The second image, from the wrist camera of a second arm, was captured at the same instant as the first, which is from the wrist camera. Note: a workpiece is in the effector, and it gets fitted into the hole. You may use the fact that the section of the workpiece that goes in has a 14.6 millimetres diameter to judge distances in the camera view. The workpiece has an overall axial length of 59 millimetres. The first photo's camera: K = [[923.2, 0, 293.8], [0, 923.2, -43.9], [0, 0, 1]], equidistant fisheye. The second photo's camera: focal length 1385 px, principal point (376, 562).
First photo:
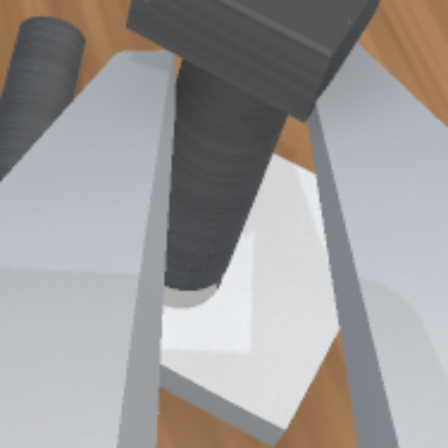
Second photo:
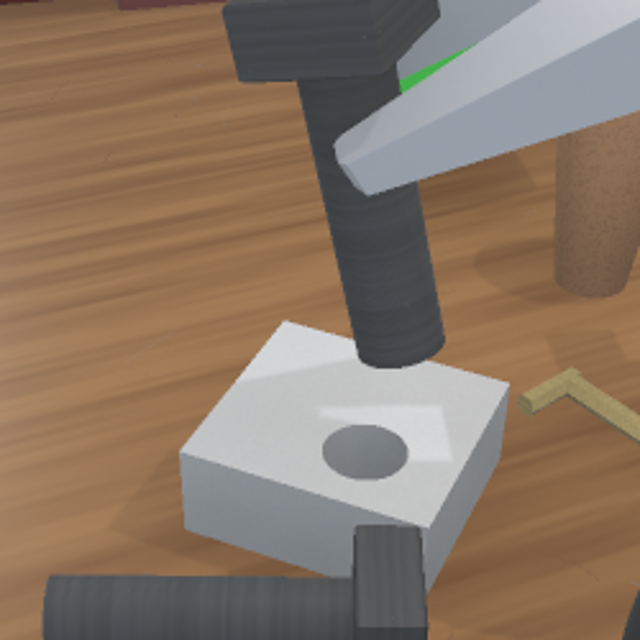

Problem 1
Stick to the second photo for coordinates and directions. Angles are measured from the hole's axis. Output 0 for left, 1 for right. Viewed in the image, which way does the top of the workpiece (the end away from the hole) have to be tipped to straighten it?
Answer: 1
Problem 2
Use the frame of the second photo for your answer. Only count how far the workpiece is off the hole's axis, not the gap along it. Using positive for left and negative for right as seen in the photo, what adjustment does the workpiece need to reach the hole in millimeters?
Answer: +5 mm
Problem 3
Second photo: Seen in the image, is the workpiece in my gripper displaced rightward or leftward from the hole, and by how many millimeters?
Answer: Rightward, 5 mm
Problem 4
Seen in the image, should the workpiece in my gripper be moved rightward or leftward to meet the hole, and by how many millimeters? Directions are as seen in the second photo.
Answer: Leftward, 5 mm
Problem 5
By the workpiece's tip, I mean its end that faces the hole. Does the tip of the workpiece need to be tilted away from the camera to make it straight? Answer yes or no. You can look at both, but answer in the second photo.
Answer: yes
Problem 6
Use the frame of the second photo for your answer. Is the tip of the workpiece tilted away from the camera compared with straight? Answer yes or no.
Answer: no
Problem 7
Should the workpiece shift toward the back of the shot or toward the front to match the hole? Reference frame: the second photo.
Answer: Toward the front
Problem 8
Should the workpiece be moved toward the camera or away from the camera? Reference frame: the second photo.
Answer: toward the camera
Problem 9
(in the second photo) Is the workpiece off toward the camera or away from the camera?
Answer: away from the camera
